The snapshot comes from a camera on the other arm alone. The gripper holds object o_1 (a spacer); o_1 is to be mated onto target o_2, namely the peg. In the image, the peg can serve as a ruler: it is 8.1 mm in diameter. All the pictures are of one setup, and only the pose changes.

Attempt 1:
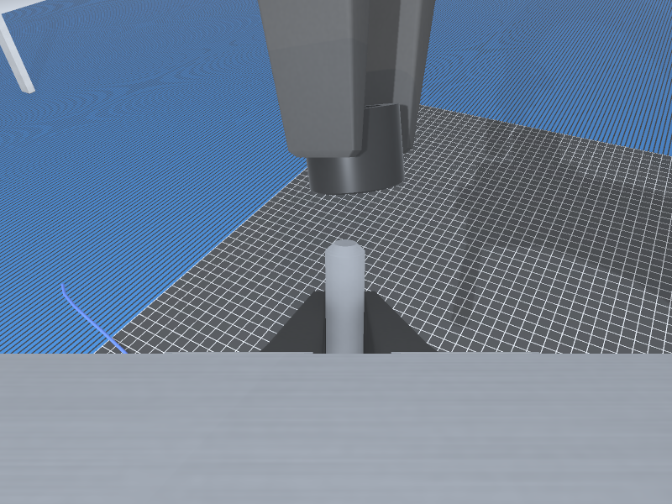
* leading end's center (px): (357, 185)
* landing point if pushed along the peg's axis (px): (356, 250)

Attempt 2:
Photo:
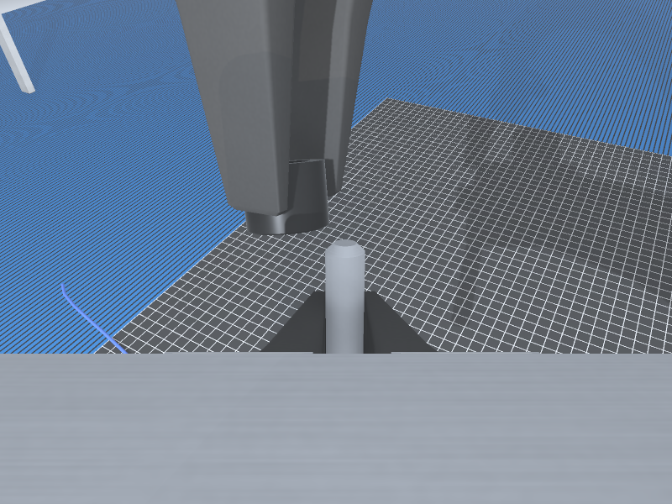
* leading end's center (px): (288, 227)
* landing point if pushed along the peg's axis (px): (288, 233)

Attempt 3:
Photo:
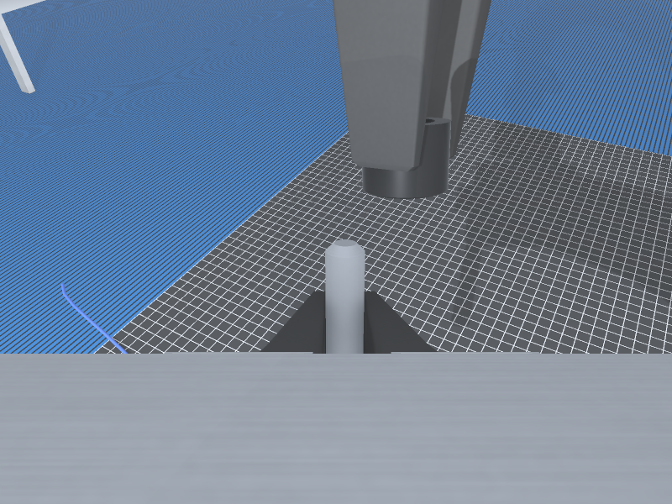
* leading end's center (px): (404, 188)
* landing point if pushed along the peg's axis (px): (402, 233)

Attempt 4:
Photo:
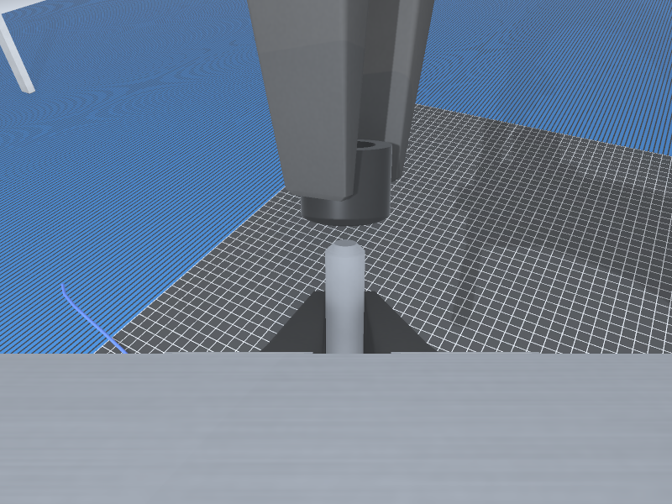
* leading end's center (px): (345, 214)
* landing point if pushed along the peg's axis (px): (345, 242)

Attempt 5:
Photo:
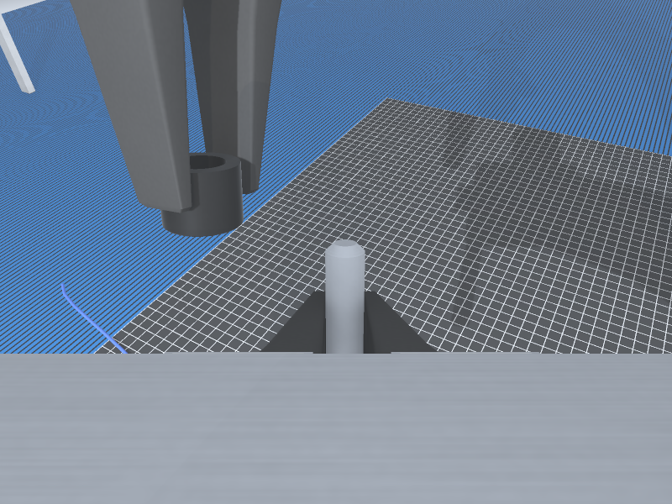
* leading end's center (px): (203, 222)
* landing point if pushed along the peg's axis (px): (204, 226)

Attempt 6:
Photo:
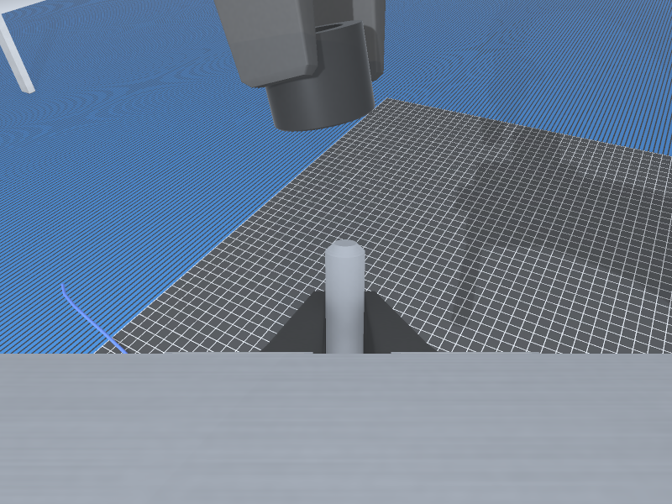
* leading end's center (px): (324, 116)
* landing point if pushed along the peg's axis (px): (325, 254)

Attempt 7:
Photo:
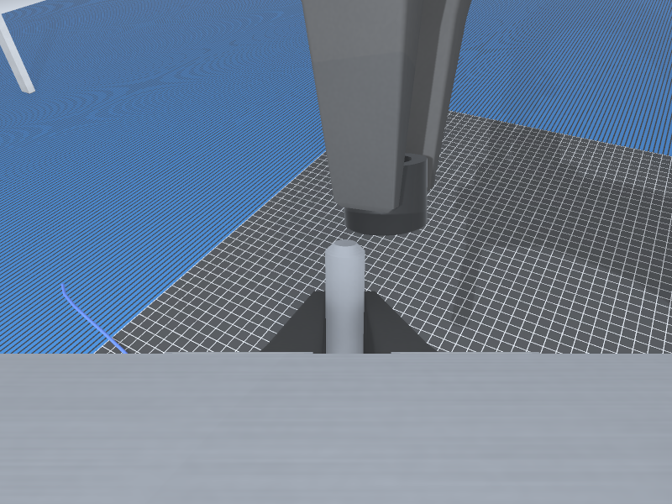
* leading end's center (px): (385, 223)
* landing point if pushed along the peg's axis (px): (385, 231)

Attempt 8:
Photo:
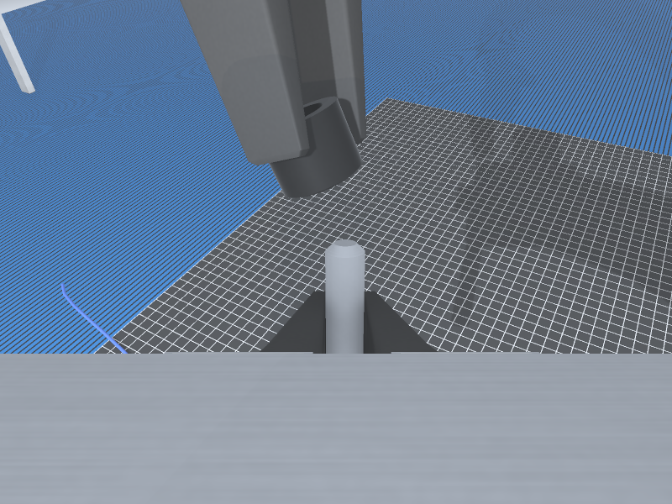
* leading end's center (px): (323, 177)
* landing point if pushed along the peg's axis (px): (323, 233)
